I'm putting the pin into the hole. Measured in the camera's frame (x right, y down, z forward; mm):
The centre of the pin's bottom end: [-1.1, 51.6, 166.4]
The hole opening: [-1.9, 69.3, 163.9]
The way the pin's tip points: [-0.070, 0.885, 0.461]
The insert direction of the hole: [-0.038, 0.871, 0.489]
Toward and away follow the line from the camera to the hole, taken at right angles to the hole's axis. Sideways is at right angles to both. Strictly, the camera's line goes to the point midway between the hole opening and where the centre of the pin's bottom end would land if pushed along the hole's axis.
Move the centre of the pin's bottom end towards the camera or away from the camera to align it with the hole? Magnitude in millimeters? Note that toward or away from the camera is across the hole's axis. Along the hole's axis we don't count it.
Towards, 10.8 mm

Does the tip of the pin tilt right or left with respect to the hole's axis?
Left

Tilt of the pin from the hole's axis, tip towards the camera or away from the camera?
Towards
